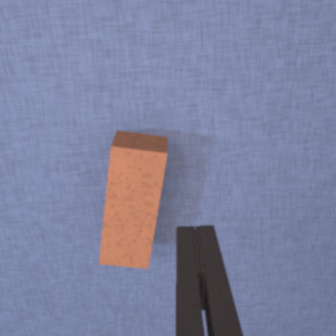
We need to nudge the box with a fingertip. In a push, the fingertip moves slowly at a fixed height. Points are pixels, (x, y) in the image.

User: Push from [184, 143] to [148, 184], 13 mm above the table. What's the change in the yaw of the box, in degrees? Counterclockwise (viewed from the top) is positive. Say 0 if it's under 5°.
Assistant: 13
